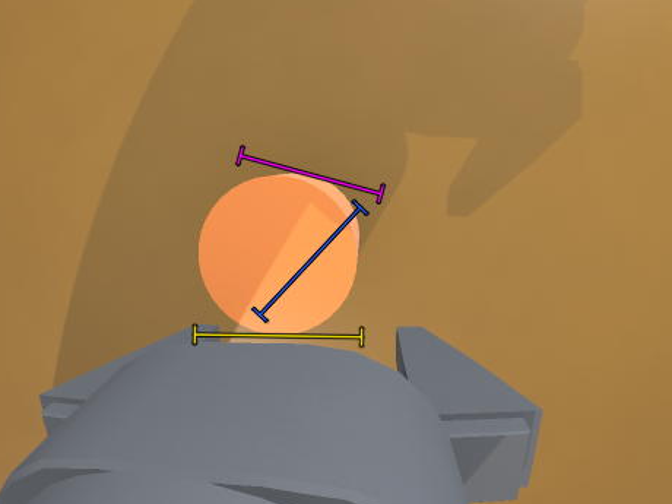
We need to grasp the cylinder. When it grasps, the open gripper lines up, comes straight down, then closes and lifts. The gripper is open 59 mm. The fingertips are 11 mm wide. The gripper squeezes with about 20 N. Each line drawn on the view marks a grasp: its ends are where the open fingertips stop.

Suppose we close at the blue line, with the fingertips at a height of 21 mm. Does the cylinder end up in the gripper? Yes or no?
Yes
